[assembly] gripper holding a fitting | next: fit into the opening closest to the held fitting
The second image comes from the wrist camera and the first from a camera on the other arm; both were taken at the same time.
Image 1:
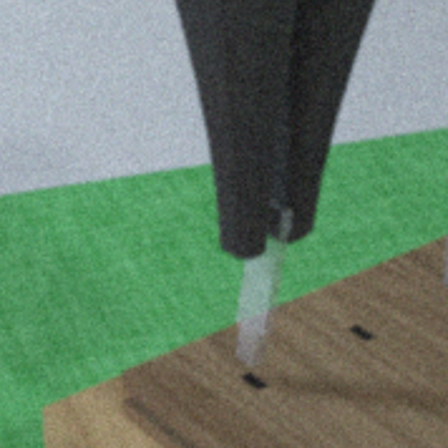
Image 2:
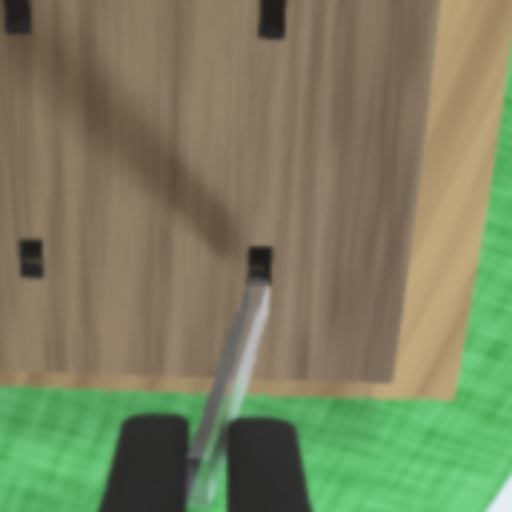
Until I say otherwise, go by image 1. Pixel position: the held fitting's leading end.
x=248, y=361
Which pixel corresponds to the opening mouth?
x=254, y=381
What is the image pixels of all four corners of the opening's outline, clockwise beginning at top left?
x=238, y=376, x=250, y=371, x=270, y=385, x=257, y=391
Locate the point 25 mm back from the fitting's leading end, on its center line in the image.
x=271, y=220
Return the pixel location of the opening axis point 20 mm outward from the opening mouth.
x=258, y=279
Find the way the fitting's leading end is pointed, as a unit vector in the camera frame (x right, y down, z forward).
[-0.12, 0.92, 0.36]
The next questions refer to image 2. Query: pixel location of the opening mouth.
x=259, y=266
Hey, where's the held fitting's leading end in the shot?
x=259, y=295
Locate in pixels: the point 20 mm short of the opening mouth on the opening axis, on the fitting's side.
x=262, y=383
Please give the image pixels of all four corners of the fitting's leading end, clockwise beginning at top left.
x=250, y=277, x=269, y=280, x=267, y=312, x=248, y=309
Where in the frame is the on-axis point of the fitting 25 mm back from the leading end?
x=204, y=462
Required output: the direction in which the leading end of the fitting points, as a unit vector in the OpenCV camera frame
[0.26, -0.60, 0.76]
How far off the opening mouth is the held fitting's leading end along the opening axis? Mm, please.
3 mm
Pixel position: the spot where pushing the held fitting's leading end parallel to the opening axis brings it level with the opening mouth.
x=258, y=278
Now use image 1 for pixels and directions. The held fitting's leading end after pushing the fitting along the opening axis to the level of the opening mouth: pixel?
x=248, y=376
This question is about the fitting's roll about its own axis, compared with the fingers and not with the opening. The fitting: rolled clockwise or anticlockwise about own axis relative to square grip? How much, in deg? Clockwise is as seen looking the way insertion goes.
0 degrees
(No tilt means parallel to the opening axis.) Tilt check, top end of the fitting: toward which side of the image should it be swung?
Left
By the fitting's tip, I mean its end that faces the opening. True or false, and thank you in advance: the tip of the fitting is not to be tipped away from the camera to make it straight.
False
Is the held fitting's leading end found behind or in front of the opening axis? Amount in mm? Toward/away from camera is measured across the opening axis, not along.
behind, 1 mm
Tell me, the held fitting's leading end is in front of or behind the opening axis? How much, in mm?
behind, 1 mm
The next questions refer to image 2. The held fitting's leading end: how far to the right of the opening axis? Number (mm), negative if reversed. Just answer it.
0
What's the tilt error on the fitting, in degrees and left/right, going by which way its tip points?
12° right
